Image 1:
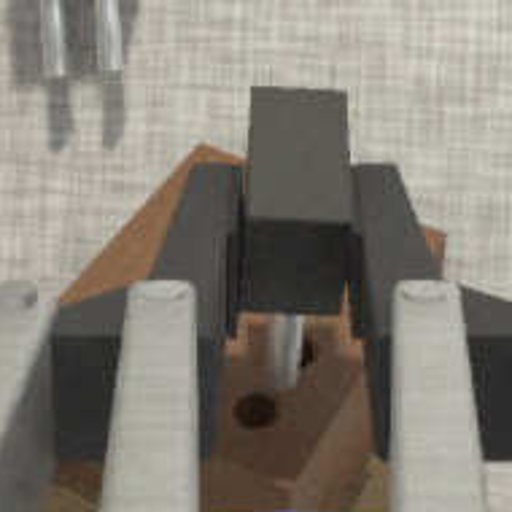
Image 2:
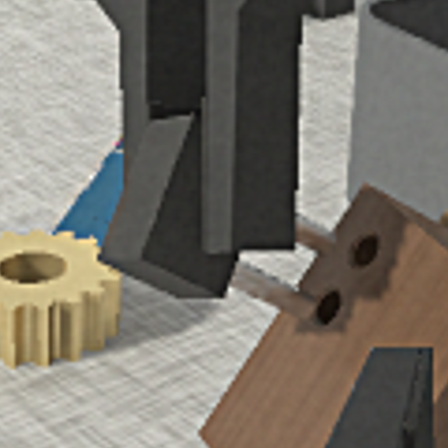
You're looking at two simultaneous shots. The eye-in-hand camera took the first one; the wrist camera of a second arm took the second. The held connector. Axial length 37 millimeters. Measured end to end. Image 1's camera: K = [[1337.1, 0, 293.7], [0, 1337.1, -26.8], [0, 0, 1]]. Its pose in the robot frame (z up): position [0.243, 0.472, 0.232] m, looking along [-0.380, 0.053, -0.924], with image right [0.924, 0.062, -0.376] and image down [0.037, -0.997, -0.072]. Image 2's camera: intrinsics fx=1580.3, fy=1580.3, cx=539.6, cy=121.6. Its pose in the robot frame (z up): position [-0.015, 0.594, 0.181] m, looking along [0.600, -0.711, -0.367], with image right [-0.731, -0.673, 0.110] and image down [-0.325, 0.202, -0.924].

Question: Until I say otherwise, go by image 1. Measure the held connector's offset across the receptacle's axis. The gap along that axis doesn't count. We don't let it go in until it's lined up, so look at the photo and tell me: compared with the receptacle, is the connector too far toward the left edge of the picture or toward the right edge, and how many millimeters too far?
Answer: Toward the right edge, 1 mm
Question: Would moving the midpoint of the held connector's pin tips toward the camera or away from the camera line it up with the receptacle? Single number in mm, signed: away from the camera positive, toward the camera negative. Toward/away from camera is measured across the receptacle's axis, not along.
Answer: -2
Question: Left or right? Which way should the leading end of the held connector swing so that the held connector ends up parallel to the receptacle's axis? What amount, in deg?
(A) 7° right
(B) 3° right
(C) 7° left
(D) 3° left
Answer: B
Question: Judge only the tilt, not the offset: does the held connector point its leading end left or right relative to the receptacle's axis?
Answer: Left
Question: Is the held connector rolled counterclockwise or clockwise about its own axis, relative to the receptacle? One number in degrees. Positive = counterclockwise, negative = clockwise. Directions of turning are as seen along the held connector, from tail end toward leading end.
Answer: +28
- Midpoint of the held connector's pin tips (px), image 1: x=281, y=342
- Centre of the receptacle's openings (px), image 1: x=274, y=377
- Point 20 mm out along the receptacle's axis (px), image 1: x=276, y=279
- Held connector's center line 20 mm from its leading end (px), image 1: x=290, y=245
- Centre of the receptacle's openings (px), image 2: x=345, y=277
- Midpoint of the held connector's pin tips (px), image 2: x=316, y=275
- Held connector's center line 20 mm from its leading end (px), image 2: x=228, y=230
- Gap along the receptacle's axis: 6 mm
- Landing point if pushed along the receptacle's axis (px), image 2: x=339, y=286
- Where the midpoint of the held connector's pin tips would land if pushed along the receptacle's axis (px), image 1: x=280, y=369
